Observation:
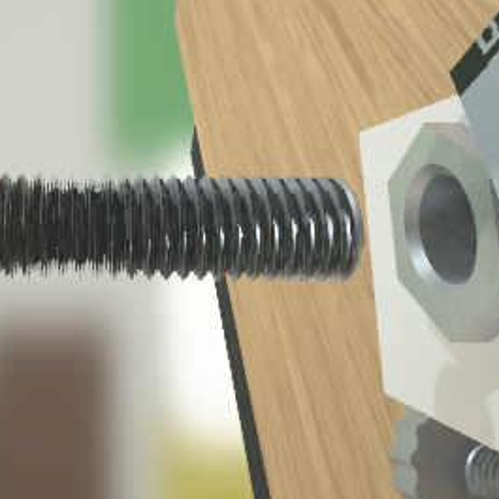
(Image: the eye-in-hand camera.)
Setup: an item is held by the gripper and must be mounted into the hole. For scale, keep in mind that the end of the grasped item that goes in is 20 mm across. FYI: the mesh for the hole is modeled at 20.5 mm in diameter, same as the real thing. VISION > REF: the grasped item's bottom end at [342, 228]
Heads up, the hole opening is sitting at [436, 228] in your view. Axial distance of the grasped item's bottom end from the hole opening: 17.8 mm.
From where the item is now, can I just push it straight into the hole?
Yes. It's lined up and straight, so guide it straight in.
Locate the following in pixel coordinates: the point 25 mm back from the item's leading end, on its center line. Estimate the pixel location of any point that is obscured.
[210, 227]
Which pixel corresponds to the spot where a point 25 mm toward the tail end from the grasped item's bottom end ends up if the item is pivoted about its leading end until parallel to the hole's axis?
[210, 228]
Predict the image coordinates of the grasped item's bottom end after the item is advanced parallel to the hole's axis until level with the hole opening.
[436, 228]
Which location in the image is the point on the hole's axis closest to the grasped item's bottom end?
[342, 228]
